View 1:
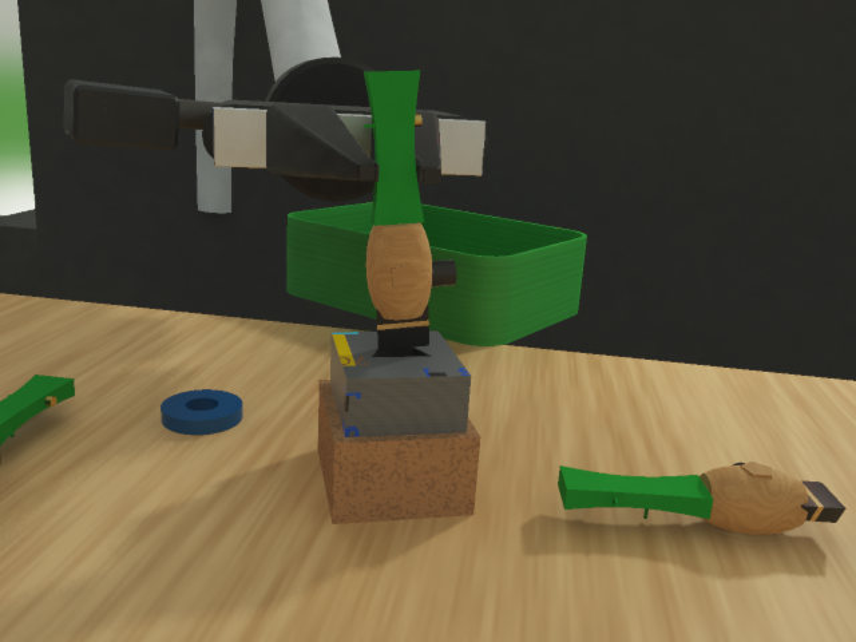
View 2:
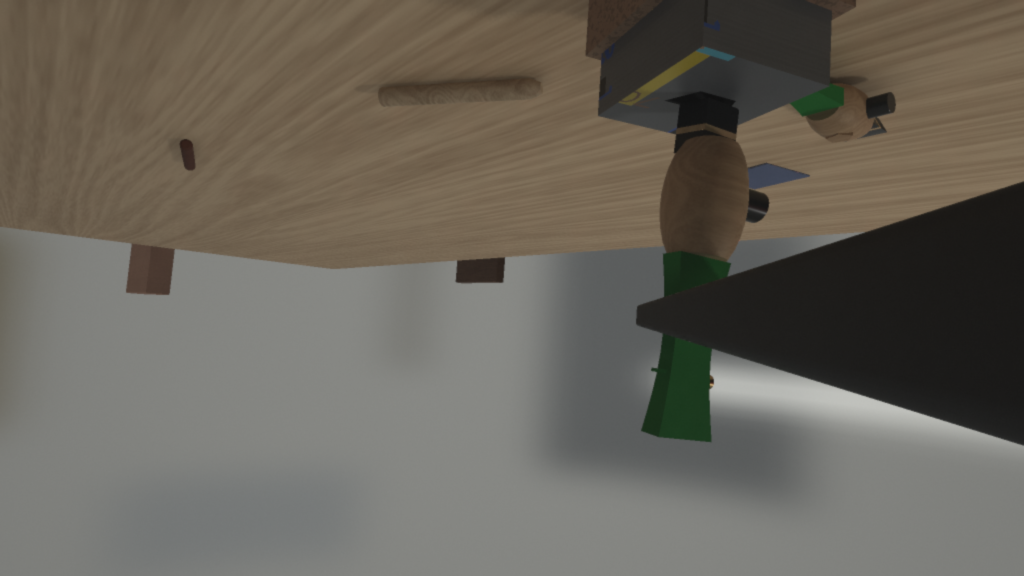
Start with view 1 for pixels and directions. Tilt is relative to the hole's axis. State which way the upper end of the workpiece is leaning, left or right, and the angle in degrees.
Left, 5 degrees
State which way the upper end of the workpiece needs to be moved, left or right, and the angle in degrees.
Right, 5 degrees
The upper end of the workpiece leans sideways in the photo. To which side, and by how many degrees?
Left, 5°
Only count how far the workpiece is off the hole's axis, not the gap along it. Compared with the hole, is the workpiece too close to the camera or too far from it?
Too far
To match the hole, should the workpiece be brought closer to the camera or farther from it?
Closer
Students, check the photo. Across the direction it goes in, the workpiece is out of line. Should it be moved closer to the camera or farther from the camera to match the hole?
Closer
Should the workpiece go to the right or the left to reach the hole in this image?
The left
